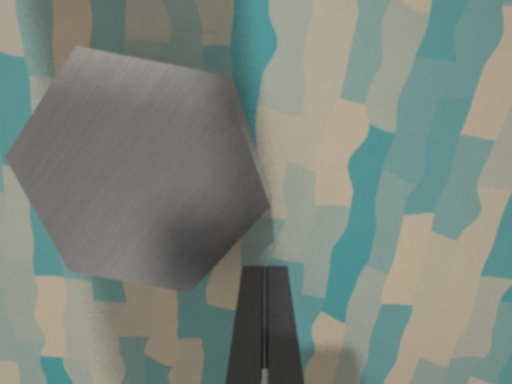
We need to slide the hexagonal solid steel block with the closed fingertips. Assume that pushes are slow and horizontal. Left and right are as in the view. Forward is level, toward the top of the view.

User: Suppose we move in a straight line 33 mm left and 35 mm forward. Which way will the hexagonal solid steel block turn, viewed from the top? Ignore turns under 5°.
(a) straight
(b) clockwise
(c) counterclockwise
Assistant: a

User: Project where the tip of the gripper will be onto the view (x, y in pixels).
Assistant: [162, 189]

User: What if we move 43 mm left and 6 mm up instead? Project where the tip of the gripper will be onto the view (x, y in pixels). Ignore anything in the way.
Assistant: [134, 295]
